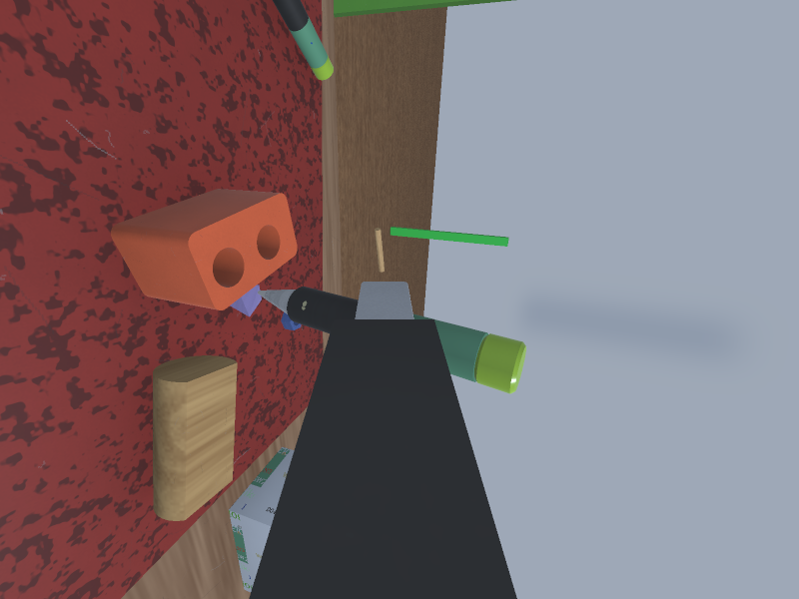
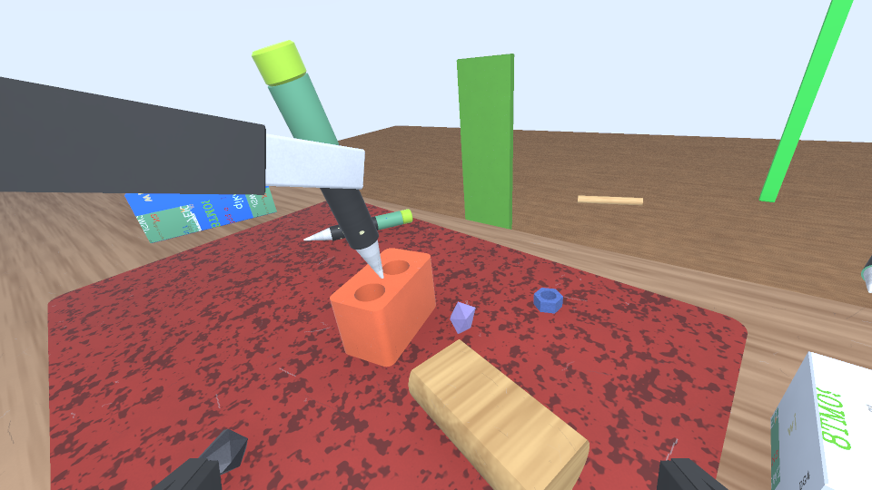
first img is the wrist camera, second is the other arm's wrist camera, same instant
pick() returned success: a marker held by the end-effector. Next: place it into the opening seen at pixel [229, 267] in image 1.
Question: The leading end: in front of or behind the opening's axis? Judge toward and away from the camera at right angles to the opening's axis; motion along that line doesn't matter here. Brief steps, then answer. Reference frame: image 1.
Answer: Image 1: leading end at [259, 292], opening at [229, 267]
Image 2: leading end at [382, 277], opening at [369, 292]
Let g be the gap along the axis, d the offset away from image 1's camera, and s the offset downward in image 1
s ≈ 8.7 mm
In image 1 it looks 12.7 mm out along the axis: 0.72 g + 0.69 d - 0.03 s = 12.7
In image 2 it looks 8.0 mm across the axis (right is positive): 0.98 d + 0.2 s = 8.0
Solving: g = 11.9 mm, d = 6.4 mm
So: behind
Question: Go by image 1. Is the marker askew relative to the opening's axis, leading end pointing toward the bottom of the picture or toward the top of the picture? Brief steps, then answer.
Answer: Leading end at [259, 292]
50 mm back along its center line: [347, 318]
If it were straight, that would be at [363, 309]
The difference has a component of 9.6 px toward the bottom of the picture
At about 2.59 px/mm, that's 9.6 / 2.59 = 3.7 mm
Its tail end leans asin(3.7 / 50) = 4° that way, so its leading end points toward the top of the picture
So: up
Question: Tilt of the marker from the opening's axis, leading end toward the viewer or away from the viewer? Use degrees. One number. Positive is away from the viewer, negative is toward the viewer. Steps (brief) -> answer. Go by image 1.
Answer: If it were straight, the marker would be seen about 51° from end-on
It's seen about 39° from end-on
Its tail end leans 51 - 39 = 12° toward the viewer, so its leading end points away from the viewer
So: 12
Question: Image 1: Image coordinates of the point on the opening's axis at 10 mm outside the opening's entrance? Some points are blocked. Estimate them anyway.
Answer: [248, 270]
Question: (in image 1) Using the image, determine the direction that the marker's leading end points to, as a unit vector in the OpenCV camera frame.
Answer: [-0.86, -0.20, 0.46]
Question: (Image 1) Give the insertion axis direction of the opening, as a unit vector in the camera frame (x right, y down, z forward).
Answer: [-0.96, -0.15, 0.26]
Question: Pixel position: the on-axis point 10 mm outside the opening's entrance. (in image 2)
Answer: [366, 277]
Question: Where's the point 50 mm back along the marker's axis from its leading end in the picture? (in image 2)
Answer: [344, 198]
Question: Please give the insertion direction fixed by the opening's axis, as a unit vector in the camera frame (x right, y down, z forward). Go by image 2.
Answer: [0.09, 0.88, 0.46]
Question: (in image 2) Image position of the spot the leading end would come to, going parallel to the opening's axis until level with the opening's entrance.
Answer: [385, 295]
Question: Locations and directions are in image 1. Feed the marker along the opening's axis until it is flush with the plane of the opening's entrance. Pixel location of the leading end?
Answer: [237, 288]
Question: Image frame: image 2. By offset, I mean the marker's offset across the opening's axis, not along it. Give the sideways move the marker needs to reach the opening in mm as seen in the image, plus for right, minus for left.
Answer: -8.2 mm
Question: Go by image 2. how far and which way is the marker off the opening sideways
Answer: 8.2 mm right
